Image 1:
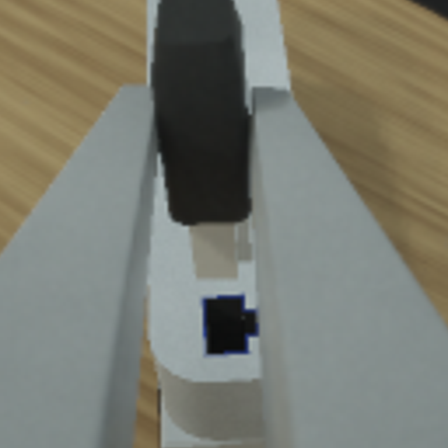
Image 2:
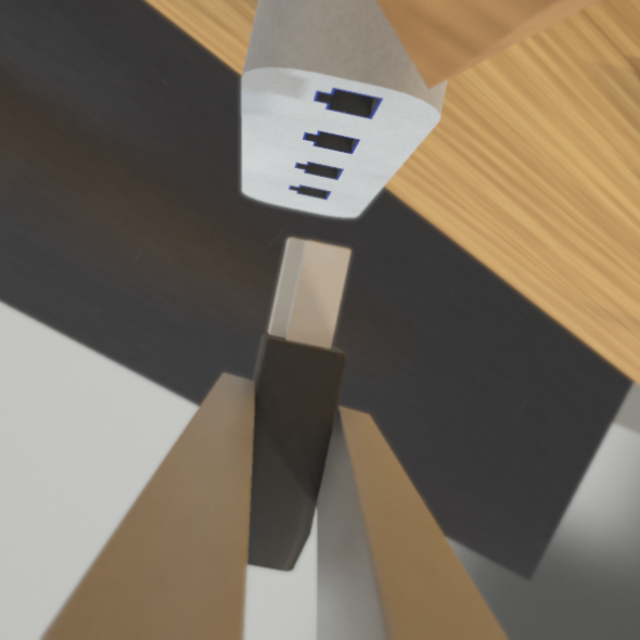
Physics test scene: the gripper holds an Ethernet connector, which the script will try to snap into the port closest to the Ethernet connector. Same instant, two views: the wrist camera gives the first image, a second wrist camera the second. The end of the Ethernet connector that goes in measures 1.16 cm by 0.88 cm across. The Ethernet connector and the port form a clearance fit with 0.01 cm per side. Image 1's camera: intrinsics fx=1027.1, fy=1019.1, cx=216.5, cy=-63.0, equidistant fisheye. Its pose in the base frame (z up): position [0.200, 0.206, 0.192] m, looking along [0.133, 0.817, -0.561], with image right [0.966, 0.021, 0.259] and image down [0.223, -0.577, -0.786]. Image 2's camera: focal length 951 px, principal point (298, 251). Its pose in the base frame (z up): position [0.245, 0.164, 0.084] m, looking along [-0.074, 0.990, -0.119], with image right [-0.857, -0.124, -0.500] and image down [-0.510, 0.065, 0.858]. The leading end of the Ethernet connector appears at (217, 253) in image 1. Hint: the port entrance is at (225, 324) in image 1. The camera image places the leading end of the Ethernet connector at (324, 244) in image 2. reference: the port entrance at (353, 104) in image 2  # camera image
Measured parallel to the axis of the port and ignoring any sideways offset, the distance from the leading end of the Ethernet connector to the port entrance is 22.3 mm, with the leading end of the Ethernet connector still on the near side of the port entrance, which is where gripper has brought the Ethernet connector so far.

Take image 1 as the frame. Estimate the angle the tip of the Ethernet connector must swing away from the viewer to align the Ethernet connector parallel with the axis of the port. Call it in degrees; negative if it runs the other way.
5

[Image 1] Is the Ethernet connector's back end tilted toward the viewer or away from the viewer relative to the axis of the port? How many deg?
5 deg away

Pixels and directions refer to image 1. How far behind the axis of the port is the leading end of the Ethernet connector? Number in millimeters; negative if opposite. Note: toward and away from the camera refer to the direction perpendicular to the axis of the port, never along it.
0.0

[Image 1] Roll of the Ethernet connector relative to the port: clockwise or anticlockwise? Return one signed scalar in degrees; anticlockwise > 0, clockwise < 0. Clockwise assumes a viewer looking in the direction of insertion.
-3

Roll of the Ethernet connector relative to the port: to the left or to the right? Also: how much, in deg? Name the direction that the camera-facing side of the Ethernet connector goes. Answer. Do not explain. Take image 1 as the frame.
3 deg left

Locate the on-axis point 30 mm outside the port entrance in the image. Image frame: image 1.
(214, 224)

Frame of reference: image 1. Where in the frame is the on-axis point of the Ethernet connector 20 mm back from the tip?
(208, 164)

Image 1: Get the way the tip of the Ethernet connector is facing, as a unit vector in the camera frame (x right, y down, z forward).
[0.06, 0.85, 0.52]

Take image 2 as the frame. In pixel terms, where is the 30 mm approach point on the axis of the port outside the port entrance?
(314, 294)

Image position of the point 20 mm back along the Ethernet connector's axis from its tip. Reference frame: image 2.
(297, 374)

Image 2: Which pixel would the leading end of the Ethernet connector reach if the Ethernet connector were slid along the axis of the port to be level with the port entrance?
(353, 103)

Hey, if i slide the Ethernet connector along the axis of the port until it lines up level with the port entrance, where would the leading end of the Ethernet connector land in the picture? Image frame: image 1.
(225, 325)

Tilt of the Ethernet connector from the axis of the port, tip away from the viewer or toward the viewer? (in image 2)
Toward

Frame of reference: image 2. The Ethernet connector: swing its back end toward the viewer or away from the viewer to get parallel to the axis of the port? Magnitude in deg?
5 deg toward

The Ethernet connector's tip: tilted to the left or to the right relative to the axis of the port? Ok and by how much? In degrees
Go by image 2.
0 deg
